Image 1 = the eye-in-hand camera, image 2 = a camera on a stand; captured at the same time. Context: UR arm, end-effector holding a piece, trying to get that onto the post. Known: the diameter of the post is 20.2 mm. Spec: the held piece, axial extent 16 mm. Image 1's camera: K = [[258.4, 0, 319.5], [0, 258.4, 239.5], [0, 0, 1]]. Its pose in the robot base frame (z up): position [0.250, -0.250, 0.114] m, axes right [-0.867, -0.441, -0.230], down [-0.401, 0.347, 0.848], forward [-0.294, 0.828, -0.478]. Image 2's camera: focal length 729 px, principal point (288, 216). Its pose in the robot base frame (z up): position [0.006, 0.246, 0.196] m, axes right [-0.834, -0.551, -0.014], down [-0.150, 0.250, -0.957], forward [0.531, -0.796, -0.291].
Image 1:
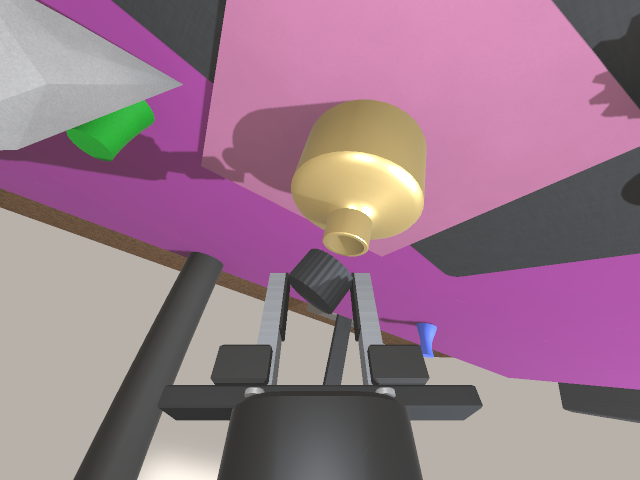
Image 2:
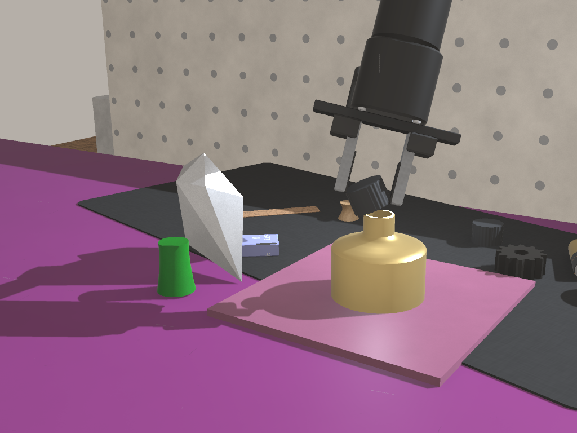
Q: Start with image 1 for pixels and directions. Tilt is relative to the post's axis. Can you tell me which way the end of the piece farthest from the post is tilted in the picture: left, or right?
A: Left

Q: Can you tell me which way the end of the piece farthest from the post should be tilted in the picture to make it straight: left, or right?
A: Right

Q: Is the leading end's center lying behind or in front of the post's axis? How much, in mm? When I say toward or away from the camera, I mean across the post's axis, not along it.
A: 9.7 mm behind

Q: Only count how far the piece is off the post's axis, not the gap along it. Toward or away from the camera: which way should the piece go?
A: Toward the camera
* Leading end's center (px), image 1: (330, 267)
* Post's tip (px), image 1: (344, 245)
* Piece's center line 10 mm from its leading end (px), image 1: (317, 284)
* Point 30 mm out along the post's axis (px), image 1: (330, 313)
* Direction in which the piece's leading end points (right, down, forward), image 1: [0.61, -0.69, 0.39]
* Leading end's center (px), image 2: (372, 206)
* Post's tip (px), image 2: (379, 213)
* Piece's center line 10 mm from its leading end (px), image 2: (366, 192)
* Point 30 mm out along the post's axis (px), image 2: (380, 168)
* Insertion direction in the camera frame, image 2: [0.01, 0.96, 0.29]
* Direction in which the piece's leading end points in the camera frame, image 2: [0.42, 0.88, 0.22]
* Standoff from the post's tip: 7.3 mm
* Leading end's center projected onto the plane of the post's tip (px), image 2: (372, 218)
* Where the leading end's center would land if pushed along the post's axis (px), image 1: (334, 253)
